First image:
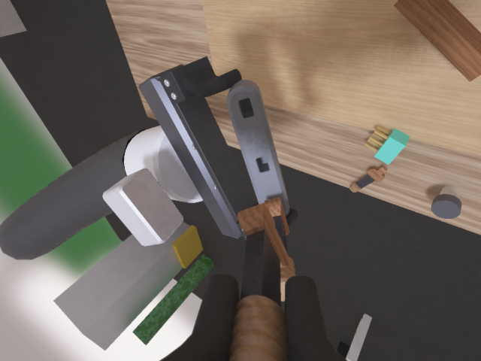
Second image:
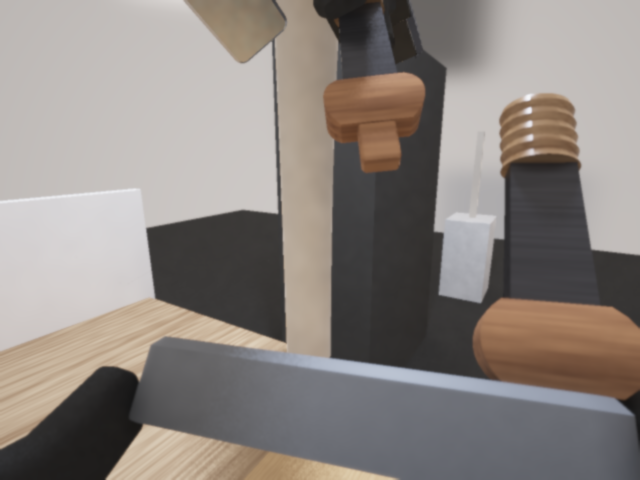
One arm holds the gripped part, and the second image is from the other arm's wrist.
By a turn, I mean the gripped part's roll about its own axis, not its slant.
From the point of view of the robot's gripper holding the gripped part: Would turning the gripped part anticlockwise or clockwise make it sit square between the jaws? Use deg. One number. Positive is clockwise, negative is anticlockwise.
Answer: 22.3

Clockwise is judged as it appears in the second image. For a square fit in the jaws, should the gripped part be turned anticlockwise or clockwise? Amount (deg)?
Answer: Anticlockwise, 22.3°

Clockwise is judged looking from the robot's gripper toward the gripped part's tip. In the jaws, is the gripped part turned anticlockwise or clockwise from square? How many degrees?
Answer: Anticlockwise, 22.3°
